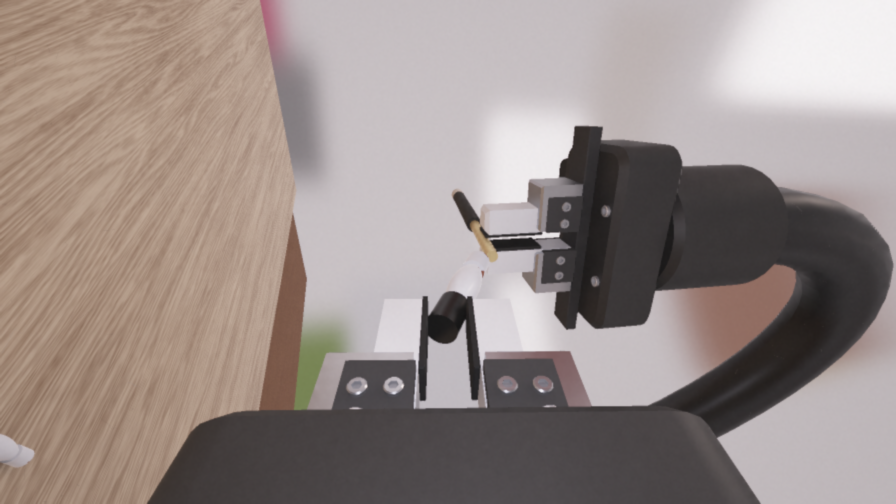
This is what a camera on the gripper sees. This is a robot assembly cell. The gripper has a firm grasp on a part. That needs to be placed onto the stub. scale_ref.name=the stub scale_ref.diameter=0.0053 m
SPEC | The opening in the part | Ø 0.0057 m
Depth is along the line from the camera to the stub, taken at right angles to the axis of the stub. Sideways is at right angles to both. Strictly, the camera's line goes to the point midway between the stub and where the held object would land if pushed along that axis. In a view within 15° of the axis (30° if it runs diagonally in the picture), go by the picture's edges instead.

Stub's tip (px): (492, 256)
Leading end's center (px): (478, 260)
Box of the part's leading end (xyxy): [467, 250, 489, 270]
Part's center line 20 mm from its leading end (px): (466, 283)
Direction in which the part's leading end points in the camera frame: [0.30, -0.42, 0.86]
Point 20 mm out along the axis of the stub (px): (503, 276)
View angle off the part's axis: 29 degrees
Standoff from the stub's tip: 0.0037 m
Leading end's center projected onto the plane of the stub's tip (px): (477, 257)

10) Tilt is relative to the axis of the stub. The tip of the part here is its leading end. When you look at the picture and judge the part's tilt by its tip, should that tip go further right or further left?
The tip should go further left.

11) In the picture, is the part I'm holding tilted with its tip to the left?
No
